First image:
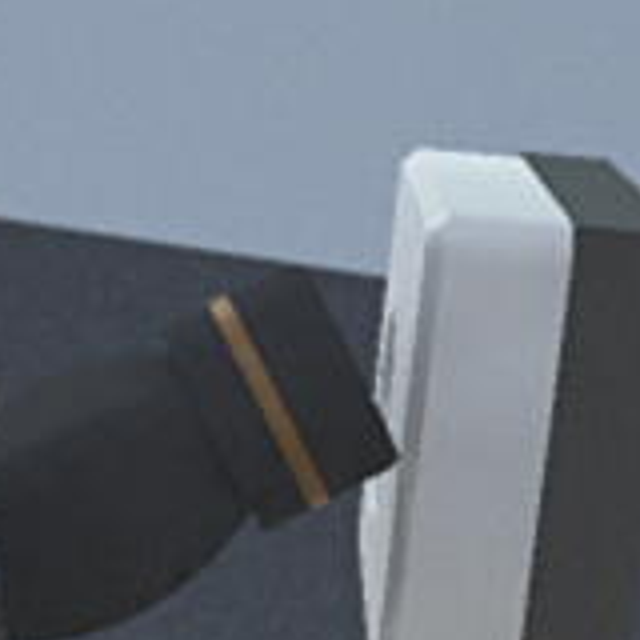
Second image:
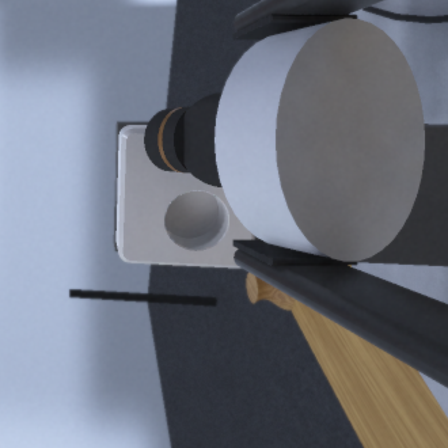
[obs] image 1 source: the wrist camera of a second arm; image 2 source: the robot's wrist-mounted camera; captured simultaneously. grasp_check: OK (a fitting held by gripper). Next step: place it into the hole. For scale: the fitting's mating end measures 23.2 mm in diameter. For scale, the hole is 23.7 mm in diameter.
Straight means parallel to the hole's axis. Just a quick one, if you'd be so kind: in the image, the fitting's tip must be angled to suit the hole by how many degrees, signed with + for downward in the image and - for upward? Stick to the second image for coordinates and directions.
-7.6°
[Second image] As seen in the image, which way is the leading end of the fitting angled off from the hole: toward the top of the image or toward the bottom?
bottom
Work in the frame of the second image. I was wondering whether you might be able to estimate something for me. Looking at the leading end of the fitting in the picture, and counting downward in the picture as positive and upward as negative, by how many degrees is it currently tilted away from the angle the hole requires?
+7.6°
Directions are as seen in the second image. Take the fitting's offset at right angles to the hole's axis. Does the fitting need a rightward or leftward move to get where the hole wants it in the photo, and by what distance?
Rightward, 13.5 mm
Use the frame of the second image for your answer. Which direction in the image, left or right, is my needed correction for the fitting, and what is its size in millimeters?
Right, 13.5 mm
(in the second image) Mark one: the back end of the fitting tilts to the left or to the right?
right
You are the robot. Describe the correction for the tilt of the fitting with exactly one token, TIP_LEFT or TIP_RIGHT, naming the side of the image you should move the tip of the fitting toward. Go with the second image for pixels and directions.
TIP_RIGHT
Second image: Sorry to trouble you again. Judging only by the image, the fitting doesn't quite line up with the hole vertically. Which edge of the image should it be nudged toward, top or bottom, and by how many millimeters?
Bottom, 32.6 mm
